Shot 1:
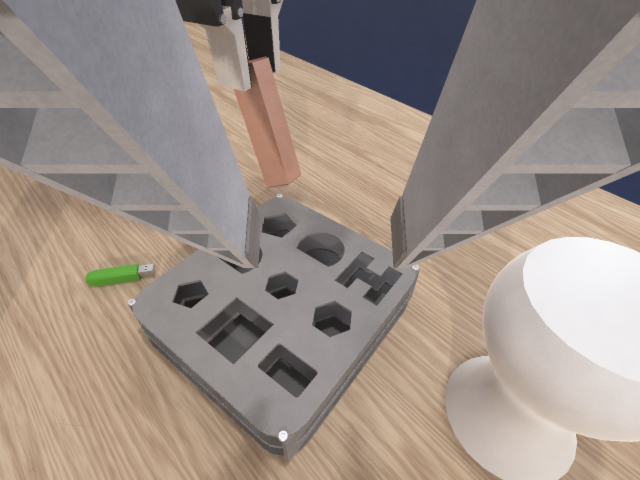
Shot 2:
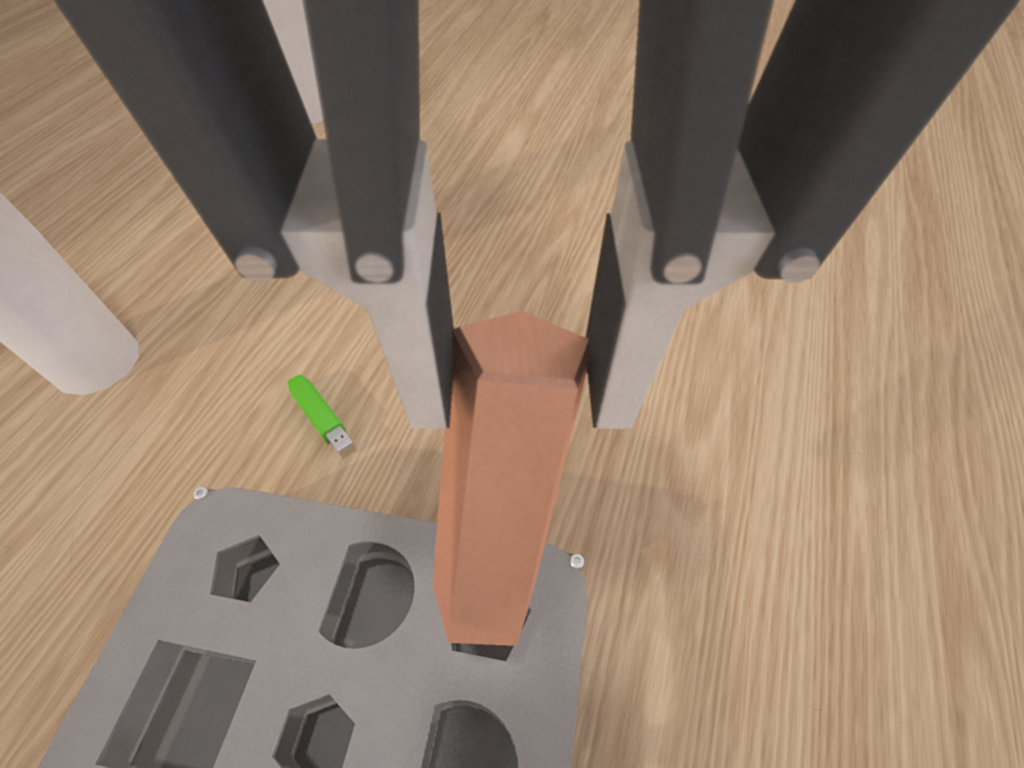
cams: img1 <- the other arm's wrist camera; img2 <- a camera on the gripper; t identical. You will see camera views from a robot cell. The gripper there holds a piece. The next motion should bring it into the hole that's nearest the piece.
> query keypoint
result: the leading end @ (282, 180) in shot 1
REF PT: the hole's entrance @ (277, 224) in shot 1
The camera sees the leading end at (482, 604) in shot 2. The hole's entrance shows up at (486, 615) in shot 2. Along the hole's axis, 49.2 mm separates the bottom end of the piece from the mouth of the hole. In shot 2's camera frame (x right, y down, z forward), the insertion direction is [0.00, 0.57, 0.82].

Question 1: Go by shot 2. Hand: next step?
Swing the piece's upper end 7° left and 20° down in the image, pivoting on its leading end. Turn it 11° clockwise, as seen from its upper end. Shift the piece 0.9 mm left and 7.8 mm up in the image. Then guide it straight in.
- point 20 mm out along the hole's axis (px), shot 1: (276, 207)
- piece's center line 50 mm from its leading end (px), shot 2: (504, 475)
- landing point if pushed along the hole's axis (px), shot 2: (488, 639)
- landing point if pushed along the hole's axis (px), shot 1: (286, 227)
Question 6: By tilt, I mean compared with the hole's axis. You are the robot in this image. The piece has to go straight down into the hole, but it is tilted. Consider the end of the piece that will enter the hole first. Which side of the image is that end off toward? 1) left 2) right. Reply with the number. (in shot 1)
2
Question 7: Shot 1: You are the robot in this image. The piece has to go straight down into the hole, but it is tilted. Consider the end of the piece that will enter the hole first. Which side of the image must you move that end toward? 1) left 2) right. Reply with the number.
1
